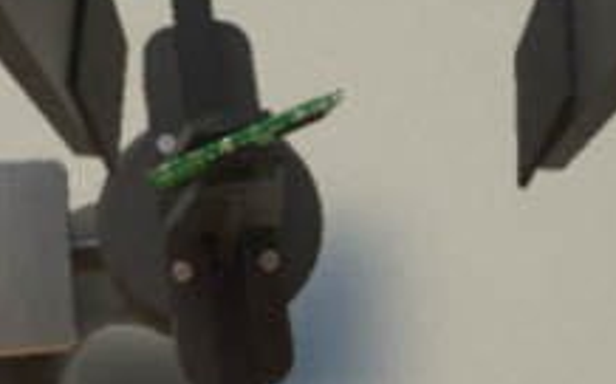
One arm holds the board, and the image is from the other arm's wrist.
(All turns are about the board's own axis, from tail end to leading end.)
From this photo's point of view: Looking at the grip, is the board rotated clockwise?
no
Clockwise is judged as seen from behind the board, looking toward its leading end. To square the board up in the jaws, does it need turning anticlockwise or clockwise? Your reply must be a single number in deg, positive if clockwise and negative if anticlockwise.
-16
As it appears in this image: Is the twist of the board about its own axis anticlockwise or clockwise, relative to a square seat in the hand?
anticlockwise
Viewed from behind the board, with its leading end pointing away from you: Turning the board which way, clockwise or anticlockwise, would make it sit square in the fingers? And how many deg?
anticlockwise, 16°
